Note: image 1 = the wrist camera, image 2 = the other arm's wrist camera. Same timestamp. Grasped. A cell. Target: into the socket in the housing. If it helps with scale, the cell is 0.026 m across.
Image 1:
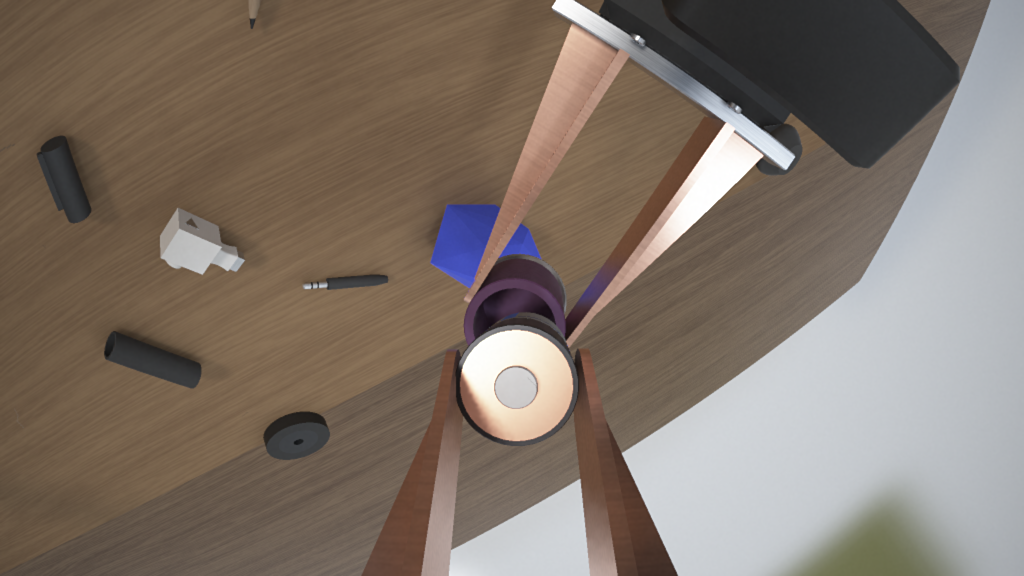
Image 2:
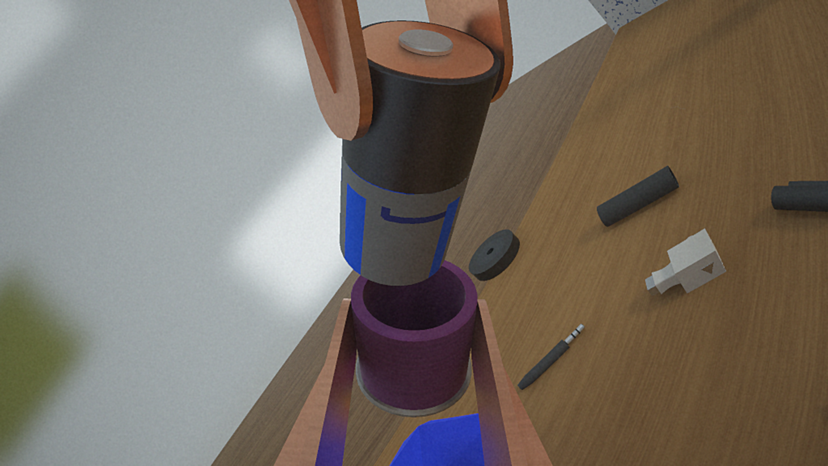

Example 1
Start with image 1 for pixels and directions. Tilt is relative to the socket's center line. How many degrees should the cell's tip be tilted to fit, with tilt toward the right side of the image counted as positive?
-2°
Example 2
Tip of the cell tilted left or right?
Right
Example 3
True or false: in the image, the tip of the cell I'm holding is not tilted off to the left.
True
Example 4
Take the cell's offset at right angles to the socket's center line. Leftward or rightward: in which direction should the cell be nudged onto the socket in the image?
Leftward
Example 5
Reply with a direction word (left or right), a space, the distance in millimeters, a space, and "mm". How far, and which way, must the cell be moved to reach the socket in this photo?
left 4.3 mm
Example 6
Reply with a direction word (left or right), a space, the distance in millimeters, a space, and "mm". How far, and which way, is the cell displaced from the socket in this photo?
right 4.3 mm
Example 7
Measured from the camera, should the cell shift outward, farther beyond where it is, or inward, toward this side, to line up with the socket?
Inward
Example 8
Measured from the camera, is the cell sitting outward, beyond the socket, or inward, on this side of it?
Outward
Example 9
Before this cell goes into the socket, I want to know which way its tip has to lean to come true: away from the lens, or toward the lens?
Toward the lens
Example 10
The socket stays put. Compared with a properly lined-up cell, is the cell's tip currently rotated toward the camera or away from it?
The tip is rotated 14° away from the camera.
